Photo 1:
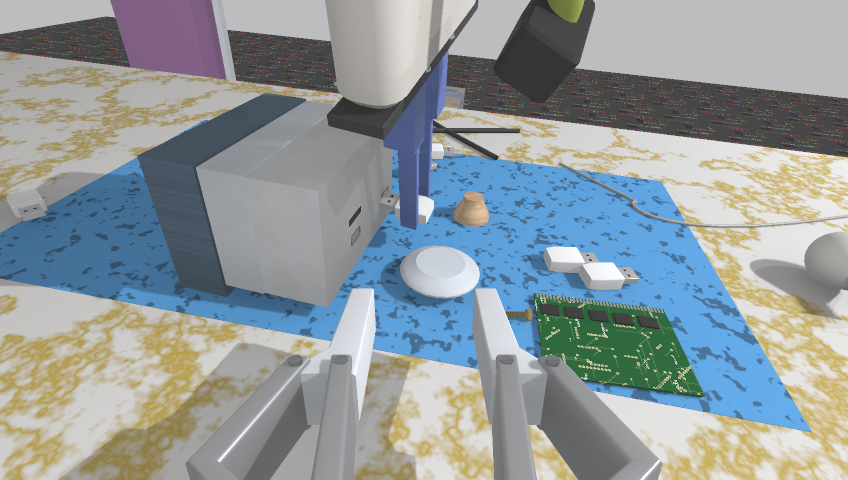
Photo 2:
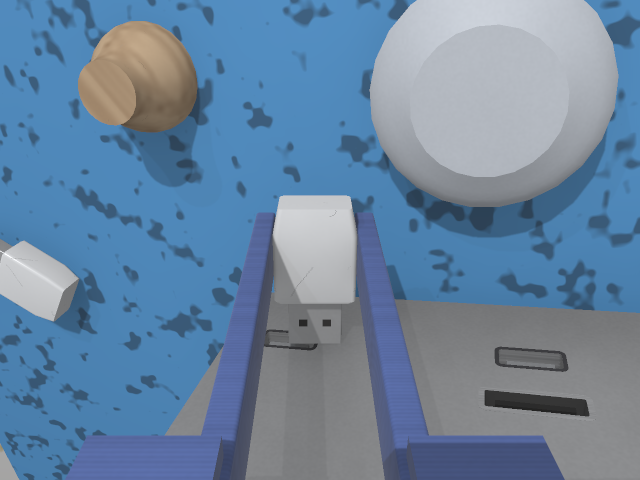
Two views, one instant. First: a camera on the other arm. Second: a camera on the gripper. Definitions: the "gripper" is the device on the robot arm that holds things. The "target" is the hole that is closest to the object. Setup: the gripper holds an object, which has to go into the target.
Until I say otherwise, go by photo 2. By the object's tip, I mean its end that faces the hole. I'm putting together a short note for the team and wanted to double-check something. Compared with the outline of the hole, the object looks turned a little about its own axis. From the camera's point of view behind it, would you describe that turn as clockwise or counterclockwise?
Counterclockwise

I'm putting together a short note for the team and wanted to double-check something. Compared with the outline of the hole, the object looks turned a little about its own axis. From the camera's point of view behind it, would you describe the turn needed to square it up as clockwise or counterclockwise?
Clockwise

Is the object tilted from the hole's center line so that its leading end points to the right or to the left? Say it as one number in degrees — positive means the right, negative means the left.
-6

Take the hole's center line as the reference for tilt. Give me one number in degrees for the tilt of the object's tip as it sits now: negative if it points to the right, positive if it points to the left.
+6°

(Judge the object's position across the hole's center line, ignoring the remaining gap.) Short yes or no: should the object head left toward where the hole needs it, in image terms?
Yes

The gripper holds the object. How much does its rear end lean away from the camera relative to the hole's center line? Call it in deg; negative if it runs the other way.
1

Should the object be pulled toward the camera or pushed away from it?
pushed

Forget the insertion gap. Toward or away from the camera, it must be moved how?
Away from the camera
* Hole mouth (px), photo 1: [384, 194]
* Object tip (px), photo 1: [383, 198]
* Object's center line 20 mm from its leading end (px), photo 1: [410, 206]
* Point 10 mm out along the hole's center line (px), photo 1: [398, 196]
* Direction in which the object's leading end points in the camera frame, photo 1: [-0.94, -0.28, 0.21]
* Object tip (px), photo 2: [314, 338]
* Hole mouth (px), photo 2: [289, 339]
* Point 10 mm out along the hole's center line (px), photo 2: [284, 303]
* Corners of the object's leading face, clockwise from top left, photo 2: [289, 333], [340, 333], [341, 344], [288, 344]
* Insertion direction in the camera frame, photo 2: [0.10, 0.90, 0.43]
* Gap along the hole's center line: 0.8 mm
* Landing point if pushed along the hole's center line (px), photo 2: [315, 341]
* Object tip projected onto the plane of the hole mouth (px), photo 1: [381, 198]
